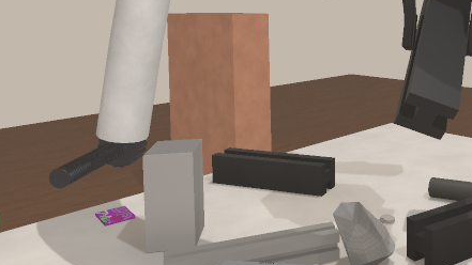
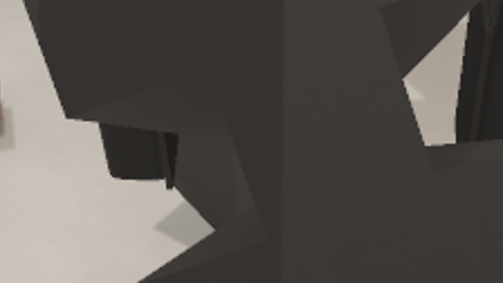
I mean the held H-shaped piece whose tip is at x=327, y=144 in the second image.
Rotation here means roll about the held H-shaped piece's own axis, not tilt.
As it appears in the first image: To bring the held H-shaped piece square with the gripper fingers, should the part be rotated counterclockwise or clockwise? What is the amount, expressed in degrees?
Counterclockwise, 19°
